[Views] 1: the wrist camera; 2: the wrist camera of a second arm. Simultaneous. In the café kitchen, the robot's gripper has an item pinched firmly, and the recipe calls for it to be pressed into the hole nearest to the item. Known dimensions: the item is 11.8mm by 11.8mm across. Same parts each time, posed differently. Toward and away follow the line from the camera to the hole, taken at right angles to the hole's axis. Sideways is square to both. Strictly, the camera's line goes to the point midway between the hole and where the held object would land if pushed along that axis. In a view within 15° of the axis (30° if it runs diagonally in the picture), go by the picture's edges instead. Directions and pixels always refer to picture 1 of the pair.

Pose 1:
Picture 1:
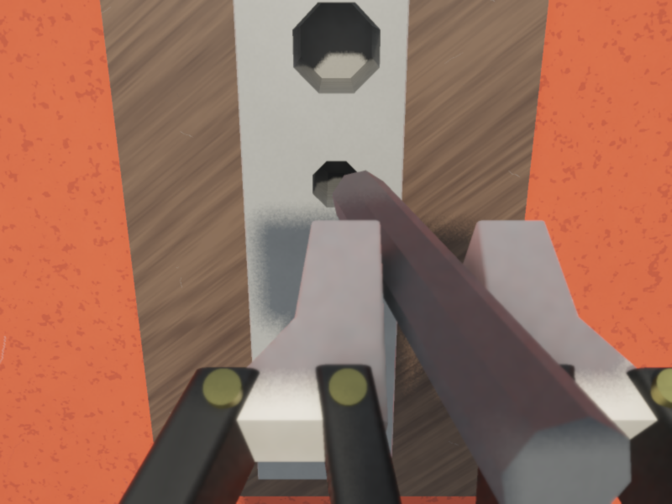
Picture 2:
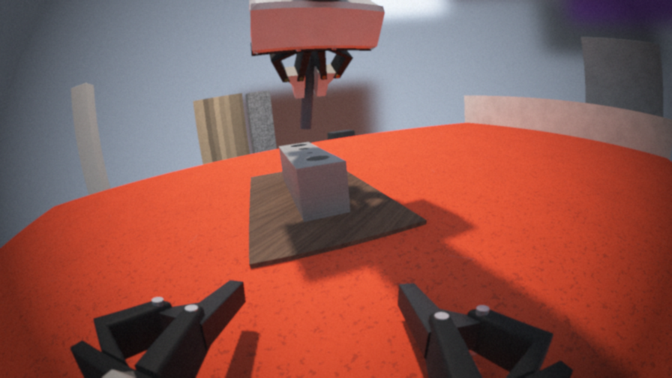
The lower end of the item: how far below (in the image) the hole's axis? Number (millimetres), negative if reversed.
-2.6
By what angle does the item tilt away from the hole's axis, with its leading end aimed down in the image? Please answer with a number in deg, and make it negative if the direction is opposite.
0.3
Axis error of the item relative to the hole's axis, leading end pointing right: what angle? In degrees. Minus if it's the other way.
-9.4
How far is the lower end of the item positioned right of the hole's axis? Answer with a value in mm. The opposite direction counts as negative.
5.2
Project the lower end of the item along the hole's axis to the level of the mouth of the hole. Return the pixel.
(356, 174)
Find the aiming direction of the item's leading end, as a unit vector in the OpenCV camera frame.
[-0.16, -0.34, 0.92]

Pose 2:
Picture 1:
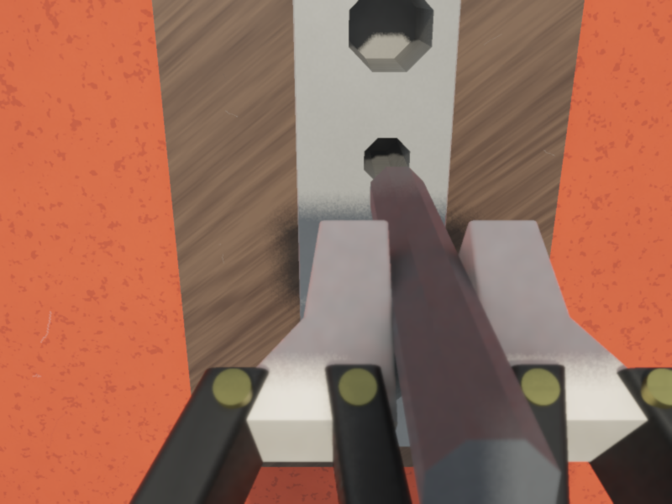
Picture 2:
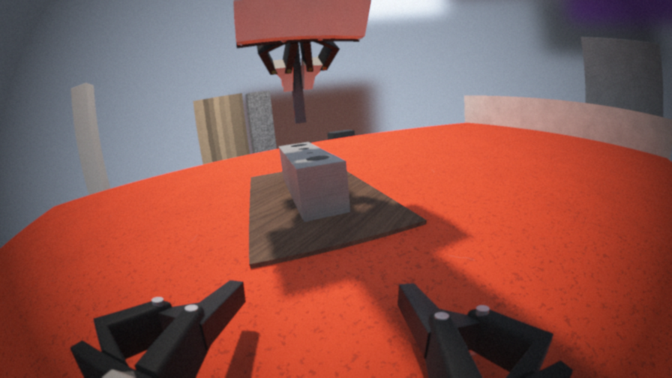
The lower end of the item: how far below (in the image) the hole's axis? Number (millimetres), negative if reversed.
0.0
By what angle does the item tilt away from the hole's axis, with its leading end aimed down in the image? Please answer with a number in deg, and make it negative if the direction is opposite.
0.0
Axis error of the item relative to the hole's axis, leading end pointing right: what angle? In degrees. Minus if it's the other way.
0.0
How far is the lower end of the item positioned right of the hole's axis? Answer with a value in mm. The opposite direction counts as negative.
0.0
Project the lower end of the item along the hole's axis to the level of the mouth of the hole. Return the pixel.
(386, 160)
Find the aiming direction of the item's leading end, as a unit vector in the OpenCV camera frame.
[0.00, -0.37, 0.93]

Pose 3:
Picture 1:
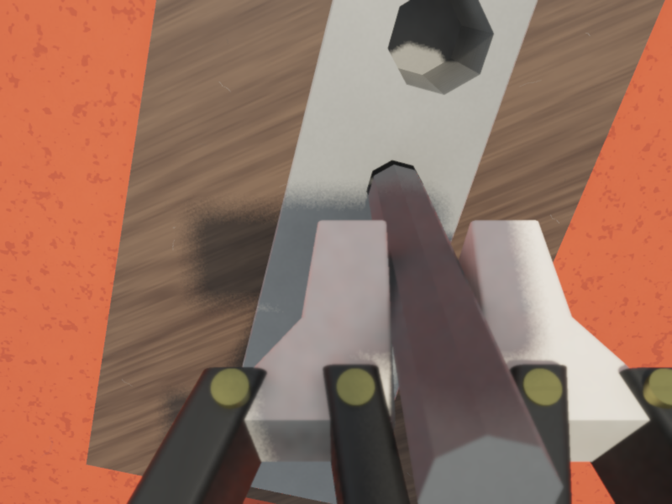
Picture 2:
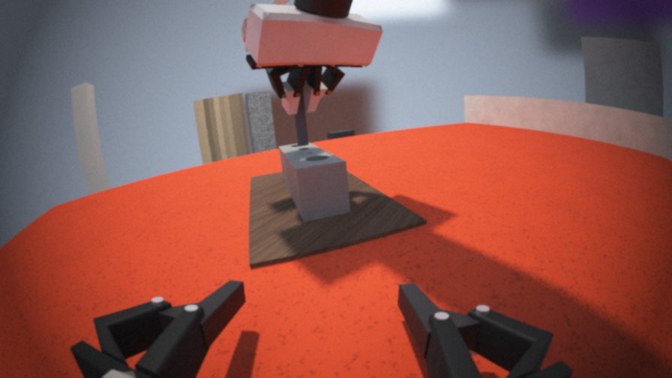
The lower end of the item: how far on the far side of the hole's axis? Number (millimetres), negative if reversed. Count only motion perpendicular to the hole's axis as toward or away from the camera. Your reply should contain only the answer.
-0.1
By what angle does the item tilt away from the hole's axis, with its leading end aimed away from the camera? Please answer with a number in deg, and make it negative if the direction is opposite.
0.0
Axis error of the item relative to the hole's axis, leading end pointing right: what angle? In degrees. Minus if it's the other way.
0.1
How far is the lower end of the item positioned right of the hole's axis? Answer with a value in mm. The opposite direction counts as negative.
0.1
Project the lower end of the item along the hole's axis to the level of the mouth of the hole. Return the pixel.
(395, 187)
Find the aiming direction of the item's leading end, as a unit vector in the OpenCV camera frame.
[0.00, -0.37, 0.93]

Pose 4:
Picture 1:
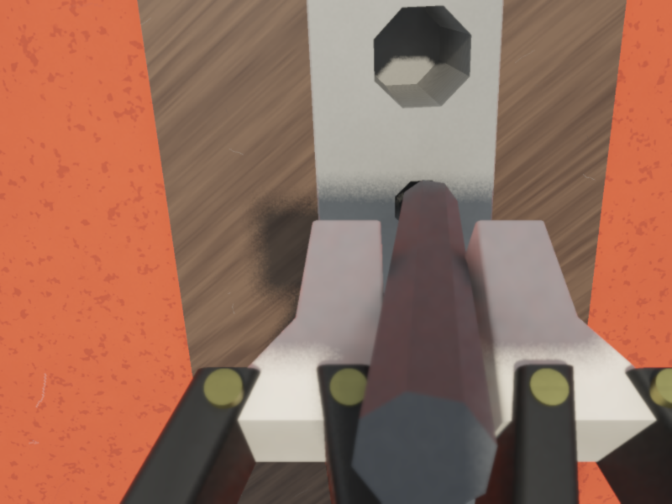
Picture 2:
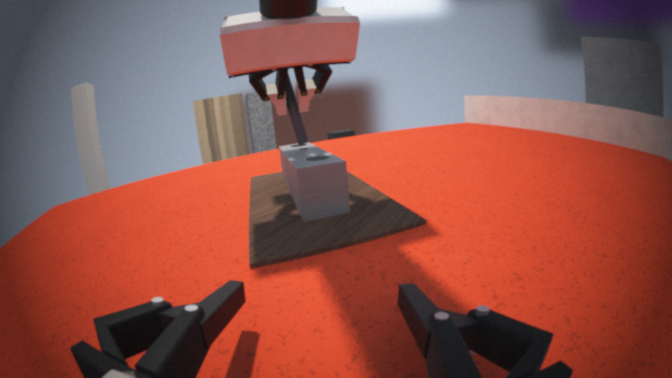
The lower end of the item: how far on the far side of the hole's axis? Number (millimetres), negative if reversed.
-1.0
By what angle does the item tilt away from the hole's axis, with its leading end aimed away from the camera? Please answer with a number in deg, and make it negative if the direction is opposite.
8.6
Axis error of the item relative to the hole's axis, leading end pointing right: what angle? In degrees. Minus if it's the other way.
6.5
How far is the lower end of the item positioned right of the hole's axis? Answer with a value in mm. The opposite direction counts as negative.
1.4
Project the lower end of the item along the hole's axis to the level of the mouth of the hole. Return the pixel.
(424, 199)
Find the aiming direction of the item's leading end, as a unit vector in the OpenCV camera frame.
[0.14, -0.30, 0.94]

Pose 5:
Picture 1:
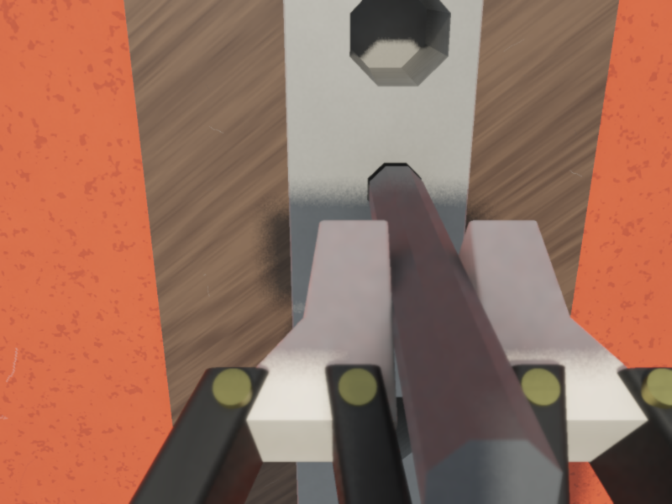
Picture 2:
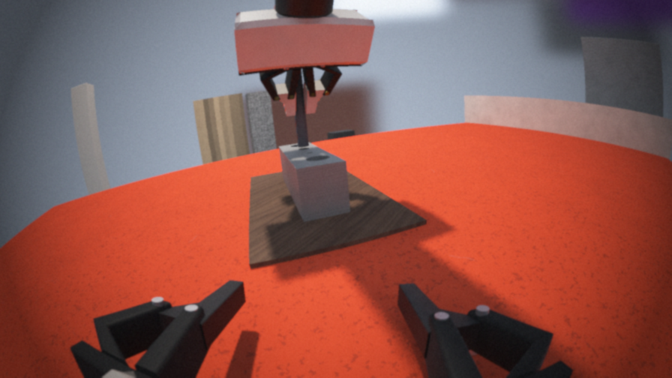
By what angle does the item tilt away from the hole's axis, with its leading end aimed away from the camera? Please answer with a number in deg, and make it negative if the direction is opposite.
-0.1
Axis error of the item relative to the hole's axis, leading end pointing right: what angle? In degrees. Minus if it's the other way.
-0.1
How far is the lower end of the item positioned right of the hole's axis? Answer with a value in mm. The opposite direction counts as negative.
0.1
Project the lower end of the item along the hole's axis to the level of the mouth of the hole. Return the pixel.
(394, 189)
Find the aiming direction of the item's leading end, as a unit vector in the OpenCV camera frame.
[0.00, -0.37, 0.93]
